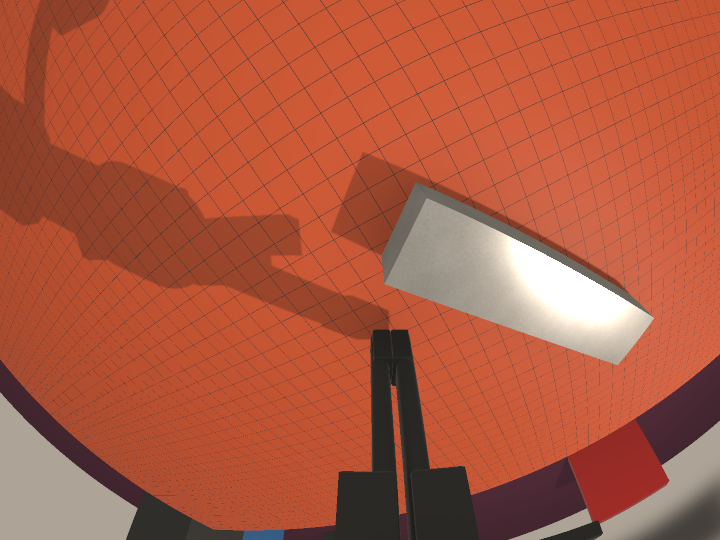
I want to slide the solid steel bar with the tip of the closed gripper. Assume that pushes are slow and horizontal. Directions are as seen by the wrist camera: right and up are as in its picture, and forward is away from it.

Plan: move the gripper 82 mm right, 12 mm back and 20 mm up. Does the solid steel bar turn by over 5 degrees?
No

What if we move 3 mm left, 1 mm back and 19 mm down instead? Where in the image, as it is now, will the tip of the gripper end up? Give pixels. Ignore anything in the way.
[382, 379]
